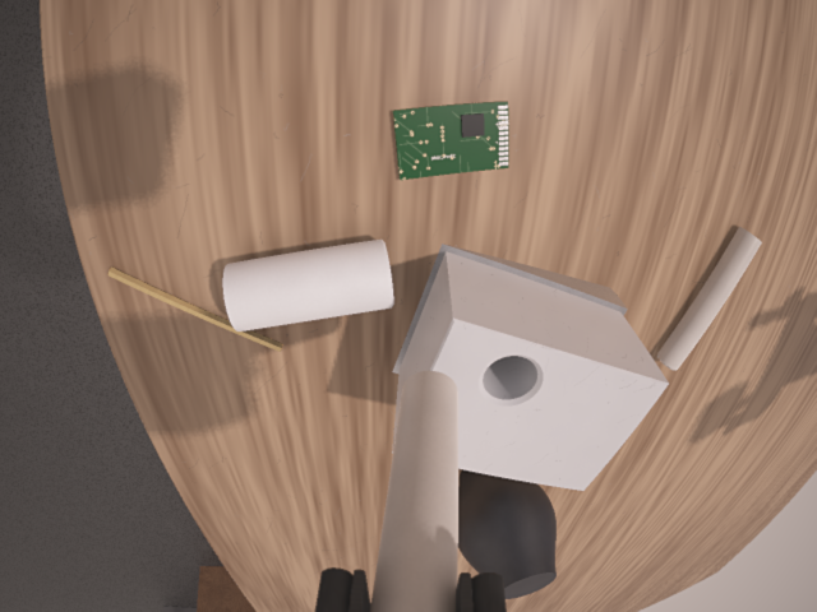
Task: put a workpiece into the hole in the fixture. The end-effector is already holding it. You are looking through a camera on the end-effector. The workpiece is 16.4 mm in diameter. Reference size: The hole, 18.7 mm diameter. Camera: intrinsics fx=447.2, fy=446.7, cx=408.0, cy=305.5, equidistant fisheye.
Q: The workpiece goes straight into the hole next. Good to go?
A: Not yet. Tilt the workpiece's tail end 2.7° right, pivoting on its leading end. Shift the workpiece 25.4 mm right and 11.4 mm to the far side. Then guide it straight in.
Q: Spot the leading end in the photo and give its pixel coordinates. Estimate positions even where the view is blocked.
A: (430, 390)
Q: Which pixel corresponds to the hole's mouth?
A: (511, 381)
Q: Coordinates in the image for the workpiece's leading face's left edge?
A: (405, 392)
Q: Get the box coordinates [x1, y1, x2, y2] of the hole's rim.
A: [483, 358, 538, 402]
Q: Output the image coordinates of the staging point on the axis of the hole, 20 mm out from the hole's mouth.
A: (520, 423)
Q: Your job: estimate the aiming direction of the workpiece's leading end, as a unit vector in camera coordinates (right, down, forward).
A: [0.08, -0.49, 0.87]
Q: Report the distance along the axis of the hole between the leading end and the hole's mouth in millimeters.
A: 12.7 mm
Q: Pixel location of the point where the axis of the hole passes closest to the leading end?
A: (517, 407)
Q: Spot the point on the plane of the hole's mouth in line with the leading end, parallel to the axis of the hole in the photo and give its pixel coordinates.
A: (430, 364)
